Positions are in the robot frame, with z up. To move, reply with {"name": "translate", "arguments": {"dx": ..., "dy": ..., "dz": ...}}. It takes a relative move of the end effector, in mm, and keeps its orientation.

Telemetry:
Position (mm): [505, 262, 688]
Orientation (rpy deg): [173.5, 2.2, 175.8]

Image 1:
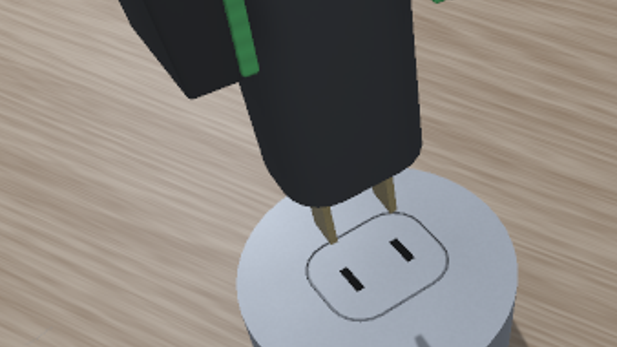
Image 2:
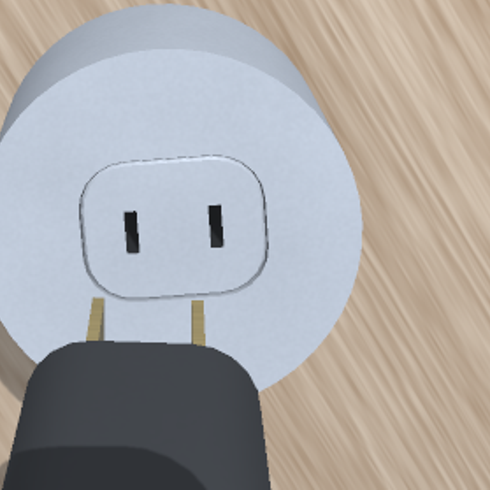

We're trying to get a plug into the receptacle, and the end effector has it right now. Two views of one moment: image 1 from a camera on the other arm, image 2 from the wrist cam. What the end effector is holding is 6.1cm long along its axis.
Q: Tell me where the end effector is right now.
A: [505, 262, 688]
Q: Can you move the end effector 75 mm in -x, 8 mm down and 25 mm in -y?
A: {"name": "translate", "arguments": {"dx": -75, "dy": -25, "dz": -8}}
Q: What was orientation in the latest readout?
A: [173.5, 2.2, 175.8]
